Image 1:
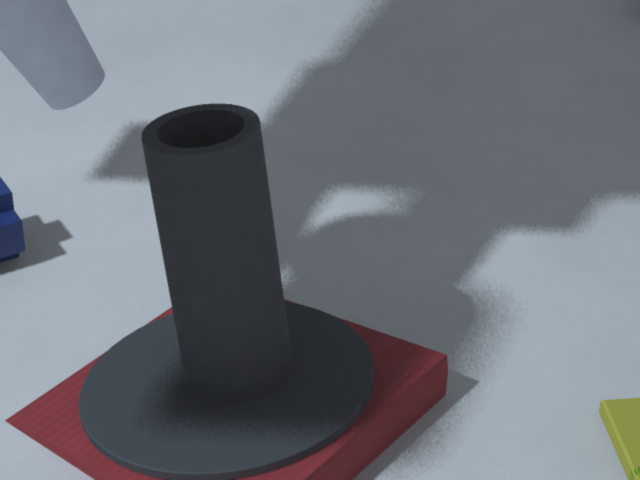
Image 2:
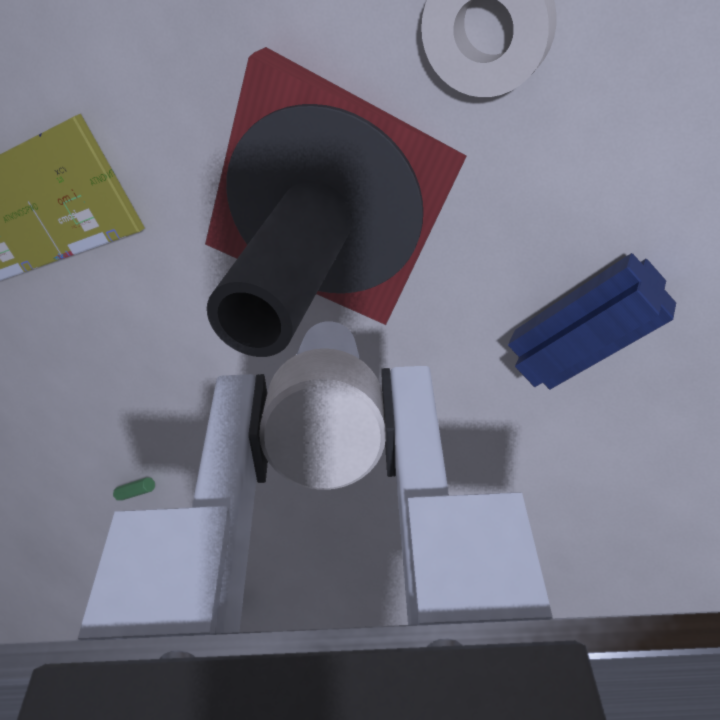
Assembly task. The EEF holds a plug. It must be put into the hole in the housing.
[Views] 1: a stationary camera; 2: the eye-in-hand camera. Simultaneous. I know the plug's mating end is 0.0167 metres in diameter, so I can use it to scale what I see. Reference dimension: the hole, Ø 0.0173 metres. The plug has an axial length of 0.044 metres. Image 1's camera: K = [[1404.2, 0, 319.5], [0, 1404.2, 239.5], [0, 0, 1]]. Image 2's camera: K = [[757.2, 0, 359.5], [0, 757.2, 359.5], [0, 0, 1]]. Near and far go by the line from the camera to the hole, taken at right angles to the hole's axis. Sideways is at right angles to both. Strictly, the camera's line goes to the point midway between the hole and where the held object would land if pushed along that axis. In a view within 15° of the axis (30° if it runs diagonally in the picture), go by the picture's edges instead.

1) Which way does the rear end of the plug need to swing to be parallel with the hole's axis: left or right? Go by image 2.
Left
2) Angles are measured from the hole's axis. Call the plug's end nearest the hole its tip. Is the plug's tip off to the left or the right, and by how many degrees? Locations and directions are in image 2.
The left, 6°
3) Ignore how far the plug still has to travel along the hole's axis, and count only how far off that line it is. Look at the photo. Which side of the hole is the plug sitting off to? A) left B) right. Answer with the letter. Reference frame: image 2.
B
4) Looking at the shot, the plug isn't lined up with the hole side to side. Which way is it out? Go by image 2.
Right
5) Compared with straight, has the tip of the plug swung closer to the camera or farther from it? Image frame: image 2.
farther
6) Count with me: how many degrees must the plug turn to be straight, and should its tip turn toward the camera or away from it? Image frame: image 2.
21 degrees, toward the camera.
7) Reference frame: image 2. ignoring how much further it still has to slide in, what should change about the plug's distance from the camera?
make it farther
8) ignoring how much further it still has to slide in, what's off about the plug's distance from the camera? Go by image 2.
it's too close
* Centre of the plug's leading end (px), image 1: [76, 88]
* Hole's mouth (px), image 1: [200, 128]
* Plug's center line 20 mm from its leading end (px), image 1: [20, 7]
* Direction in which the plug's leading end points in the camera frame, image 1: [0.42, 0.69, 0.58]
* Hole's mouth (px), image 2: [249, 320]
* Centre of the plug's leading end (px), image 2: [329, 346]
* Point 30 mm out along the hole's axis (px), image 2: [200, 396]
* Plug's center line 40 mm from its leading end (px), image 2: [323, 427]
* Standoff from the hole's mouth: 9 mm
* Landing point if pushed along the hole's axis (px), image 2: [339, 325]
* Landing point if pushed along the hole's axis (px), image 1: [84, 128]
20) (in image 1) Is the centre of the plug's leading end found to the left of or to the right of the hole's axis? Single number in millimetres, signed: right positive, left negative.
-22
